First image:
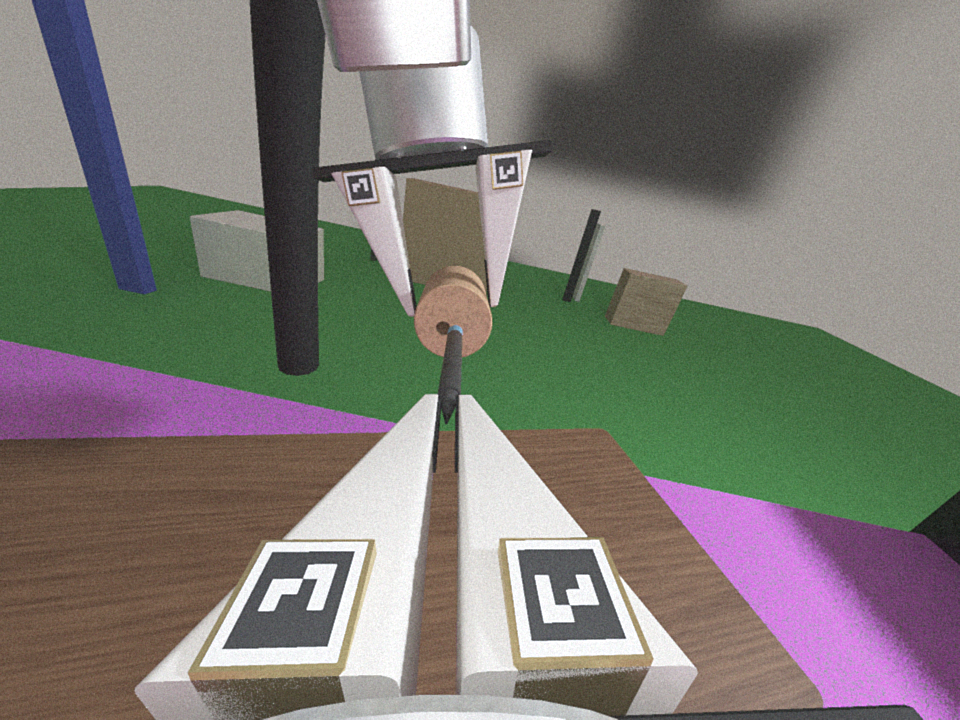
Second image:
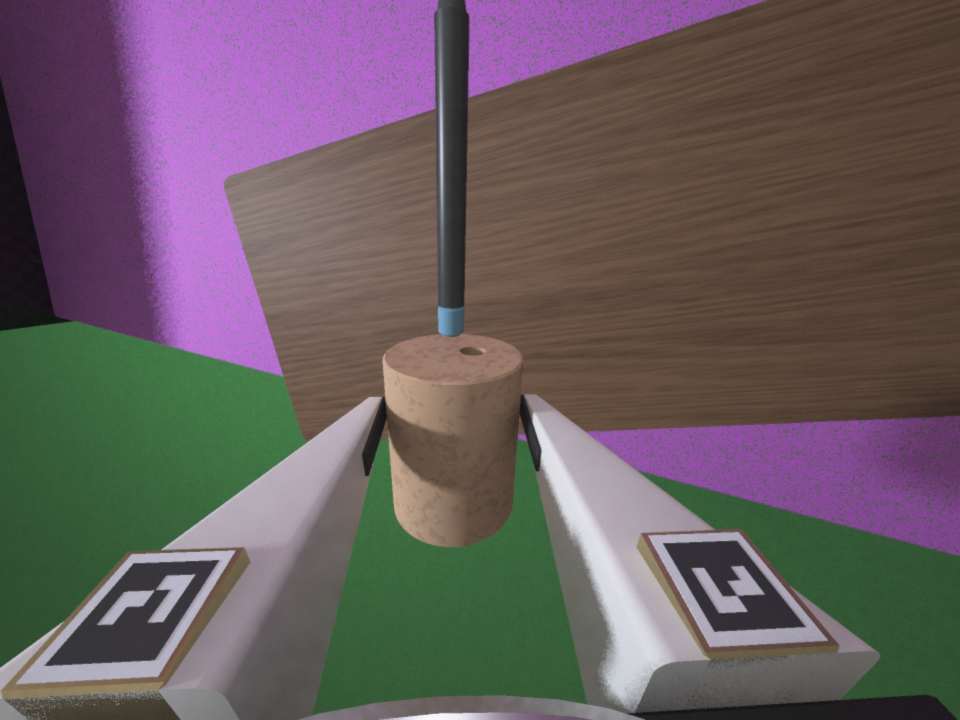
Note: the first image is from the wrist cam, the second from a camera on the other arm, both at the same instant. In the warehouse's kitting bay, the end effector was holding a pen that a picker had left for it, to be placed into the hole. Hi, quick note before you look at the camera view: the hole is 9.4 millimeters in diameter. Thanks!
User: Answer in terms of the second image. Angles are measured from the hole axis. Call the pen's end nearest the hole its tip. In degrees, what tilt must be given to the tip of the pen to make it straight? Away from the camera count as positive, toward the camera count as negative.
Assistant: -3.7°

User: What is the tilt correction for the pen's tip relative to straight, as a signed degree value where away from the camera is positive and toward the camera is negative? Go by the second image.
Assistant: -3.7°

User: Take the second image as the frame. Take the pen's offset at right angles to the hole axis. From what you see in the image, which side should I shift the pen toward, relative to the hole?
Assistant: The right

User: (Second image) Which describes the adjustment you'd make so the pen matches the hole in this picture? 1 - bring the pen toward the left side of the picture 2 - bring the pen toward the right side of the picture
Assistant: 2
